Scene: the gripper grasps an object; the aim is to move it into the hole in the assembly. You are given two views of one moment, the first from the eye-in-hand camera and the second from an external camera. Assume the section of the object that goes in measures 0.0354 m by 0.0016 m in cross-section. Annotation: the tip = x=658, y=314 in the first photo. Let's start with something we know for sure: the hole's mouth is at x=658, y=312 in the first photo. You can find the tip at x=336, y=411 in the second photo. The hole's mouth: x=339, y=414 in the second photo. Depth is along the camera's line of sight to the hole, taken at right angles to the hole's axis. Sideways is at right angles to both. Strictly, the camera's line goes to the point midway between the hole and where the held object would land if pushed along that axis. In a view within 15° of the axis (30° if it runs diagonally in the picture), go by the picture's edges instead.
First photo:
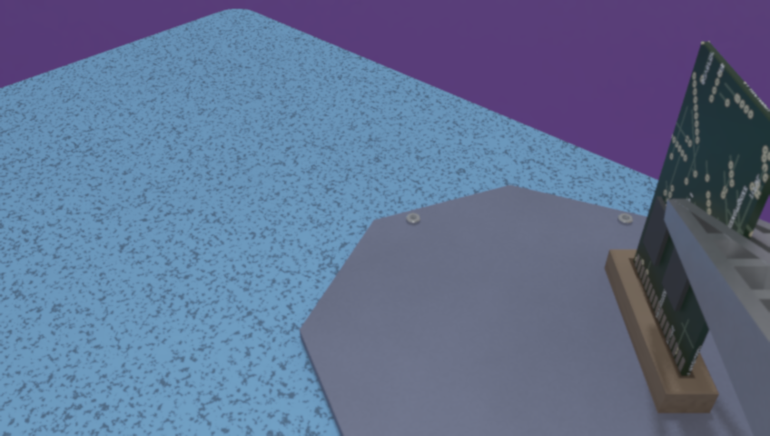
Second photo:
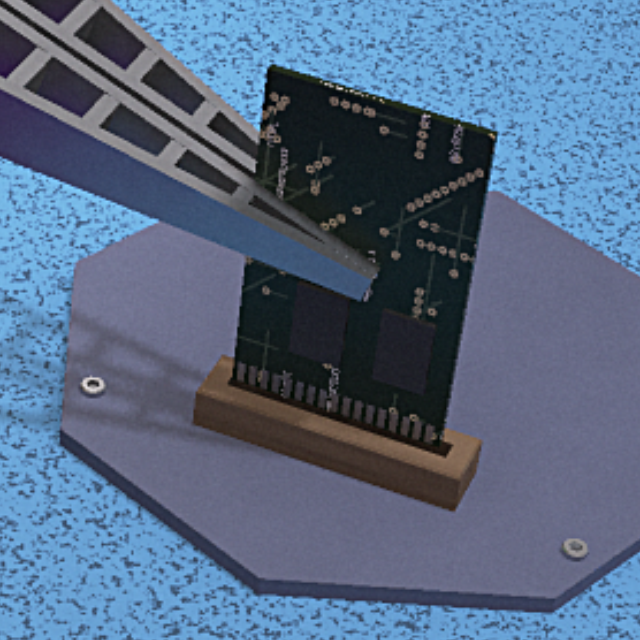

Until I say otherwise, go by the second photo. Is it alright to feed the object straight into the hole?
Yes. It's lined up and straight, so slide it straight in.
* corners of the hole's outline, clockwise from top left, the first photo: x=628, y=257, x=642, y=257, x=695, y=378, x=678, y=378
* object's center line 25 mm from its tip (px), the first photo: x=688, y=230
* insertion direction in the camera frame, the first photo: [0.00, 0.78, 0.63]
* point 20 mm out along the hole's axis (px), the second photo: x=353, y=314
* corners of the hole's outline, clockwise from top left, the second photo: x=234, y=372, x=453, y=444, x=446, y=457, x=226, y=384
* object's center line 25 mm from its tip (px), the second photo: x=354, y=285
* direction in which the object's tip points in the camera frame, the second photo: [-0.10, 0.78, 0.61]
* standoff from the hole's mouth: 0.2 mm
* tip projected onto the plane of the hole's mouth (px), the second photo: x=336, y=411
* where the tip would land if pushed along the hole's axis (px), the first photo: x=658, y=314

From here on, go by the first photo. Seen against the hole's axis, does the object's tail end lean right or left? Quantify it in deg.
0 degrees
